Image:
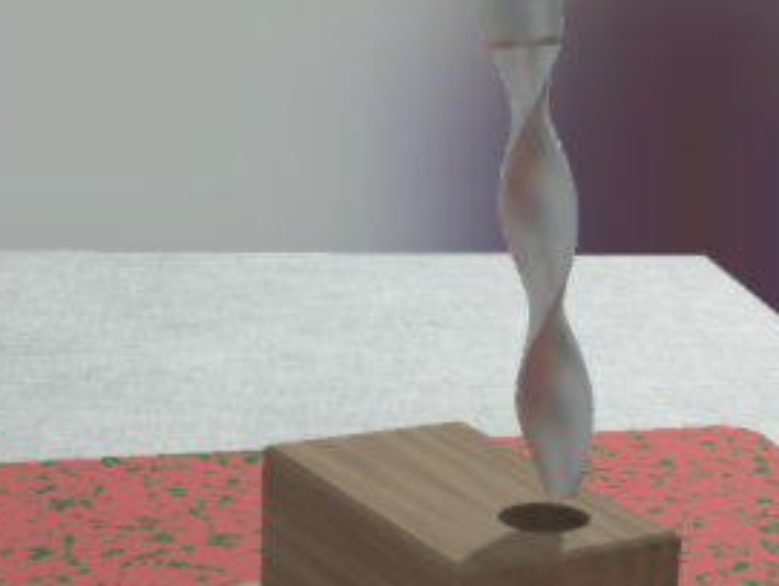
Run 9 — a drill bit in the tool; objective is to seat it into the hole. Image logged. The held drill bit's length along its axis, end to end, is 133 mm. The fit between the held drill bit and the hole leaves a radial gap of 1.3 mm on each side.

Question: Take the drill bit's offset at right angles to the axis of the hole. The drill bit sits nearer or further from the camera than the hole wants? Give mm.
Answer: Nearer, 3.3 mm.
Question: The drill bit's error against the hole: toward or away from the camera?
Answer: Toward
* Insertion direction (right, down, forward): [-0.06, 0.98, 0.21]
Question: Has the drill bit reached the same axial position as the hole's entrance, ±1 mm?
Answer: No
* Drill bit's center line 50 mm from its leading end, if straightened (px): [575, 191]
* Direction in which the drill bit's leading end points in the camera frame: [0.07, 0.98, 0.20]
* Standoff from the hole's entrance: 6.2 mm
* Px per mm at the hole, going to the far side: 1.9
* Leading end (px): [561, 488]
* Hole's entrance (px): [544, 517]
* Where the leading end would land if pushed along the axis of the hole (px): [560, 524]
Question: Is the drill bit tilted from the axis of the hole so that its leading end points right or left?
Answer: Right
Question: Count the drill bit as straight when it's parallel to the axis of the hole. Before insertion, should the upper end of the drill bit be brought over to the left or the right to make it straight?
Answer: right
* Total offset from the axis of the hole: 4.3 mm
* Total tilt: 7°
